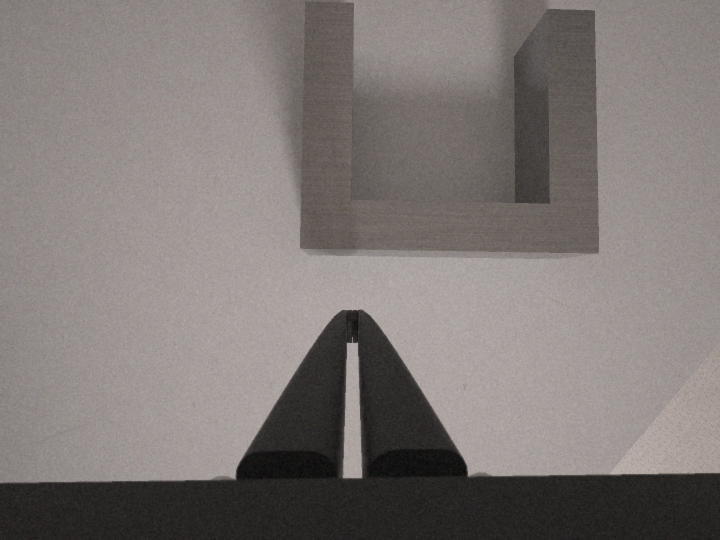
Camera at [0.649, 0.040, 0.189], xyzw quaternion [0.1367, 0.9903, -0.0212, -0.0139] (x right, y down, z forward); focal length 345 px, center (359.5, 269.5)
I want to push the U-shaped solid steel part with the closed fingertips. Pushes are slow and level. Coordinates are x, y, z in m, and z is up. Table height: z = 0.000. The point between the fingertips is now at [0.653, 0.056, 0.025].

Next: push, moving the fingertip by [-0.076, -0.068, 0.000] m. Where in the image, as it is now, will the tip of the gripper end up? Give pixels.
[465, 142]

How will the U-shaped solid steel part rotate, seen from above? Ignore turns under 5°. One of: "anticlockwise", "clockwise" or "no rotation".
no rotation

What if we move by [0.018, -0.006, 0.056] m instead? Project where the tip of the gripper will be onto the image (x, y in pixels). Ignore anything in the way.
[291, 335]

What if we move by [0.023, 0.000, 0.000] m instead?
[304, 334]

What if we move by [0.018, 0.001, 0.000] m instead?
[316, 332]

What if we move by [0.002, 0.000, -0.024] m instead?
[349, 316]

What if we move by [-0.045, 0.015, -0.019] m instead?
[442, 320]

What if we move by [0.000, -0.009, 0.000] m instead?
[347, 301]
